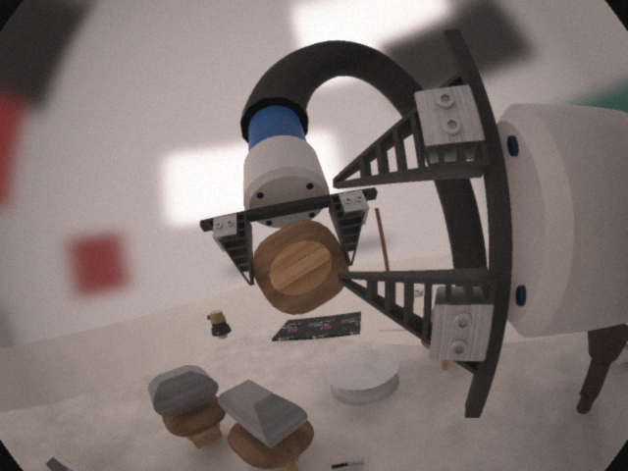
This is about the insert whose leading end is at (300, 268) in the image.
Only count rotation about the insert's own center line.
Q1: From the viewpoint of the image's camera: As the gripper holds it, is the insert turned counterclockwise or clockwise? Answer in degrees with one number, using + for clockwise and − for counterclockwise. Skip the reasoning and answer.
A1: -19.9
